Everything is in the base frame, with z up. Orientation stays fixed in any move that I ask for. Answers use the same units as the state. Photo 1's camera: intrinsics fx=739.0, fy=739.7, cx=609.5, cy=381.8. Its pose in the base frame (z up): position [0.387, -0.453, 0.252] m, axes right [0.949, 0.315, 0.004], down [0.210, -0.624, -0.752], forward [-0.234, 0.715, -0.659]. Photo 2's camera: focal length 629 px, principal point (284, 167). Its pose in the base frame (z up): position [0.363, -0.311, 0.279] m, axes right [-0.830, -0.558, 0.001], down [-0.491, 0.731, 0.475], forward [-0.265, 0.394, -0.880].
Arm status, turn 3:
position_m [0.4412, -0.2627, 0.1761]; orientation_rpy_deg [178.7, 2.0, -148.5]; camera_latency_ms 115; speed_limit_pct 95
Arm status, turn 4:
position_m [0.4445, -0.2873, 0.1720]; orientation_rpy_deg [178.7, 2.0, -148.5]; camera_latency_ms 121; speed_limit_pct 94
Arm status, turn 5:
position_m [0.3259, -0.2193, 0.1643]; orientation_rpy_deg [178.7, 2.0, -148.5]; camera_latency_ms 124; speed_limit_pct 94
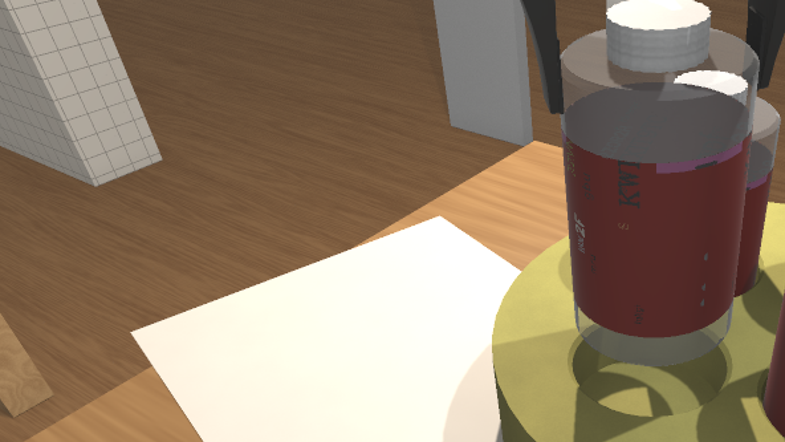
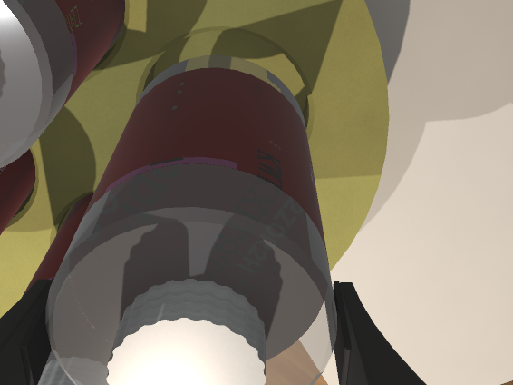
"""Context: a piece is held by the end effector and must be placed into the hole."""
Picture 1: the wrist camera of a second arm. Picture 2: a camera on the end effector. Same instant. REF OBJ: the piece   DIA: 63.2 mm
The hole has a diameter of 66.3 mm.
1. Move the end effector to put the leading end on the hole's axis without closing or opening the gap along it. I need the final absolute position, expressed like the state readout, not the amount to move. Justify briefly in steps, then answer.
Now at [0.3259, -0.2193, 0.1643]
Move by [-0.0004, 0.0001, 0.0000]
x: 0.3259 - 0.0004 = 0.3255
y: -0.2193 + 0.0001 = -0.2192
z: 0.1643 + 0.0000 = 0.1643
Final answer: [0.3255, -0.2192, 0.1643]
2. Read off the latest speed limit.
94%
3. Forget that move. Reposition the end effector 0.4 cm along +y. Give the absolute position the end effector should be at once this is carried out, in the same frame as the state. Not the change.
[0.3259, -0.2153, 0.1643]
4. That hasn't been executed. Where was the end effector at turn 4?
[0.4445, -0.2873, 0.1720]
